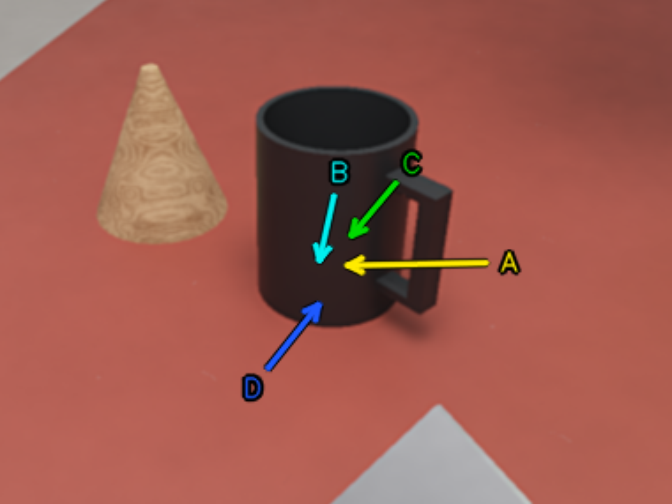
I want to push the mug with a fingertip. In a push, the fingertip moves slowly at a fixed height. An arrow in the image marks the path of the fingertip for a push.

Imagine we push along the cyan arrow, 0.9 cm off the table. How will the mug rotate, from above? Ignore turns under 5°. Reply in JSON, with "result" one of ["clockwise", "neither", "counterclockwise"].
{"result": "counterclockwise"}

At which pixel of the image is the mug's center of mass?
(340, 221)

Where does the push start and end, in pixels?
From (334, 195) to (319, 260)
